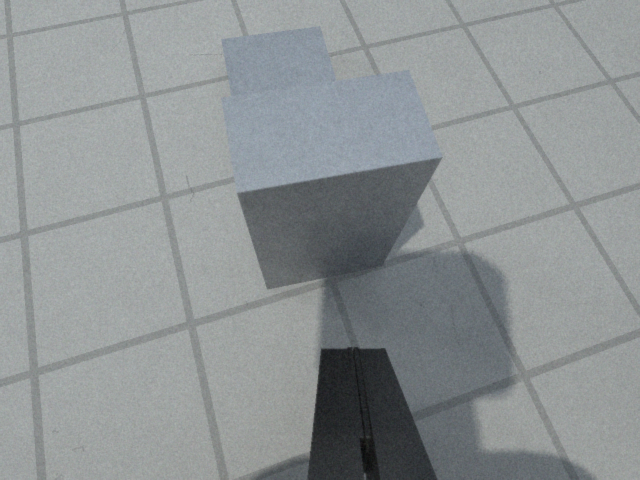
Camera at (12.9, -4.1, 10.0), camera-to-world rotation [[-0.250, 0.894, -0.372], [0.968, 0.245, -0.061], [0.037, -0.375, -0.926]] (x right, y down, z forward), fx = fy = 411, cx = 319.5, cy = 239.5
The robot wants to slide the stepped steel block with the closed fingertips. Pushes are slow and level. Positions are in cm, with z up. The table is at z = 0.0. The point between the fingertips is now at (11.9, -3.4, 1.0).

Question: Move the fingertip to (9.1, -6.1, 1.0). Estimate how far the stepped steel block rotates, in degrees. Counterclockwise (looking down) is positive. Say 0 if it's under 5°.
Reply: -20

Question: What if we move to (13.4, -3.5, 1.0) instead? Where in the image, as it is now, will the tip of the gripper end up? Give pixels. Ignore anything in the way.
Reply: (329, 440)

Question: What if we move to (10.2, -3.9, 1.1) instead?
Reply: (348, 282)
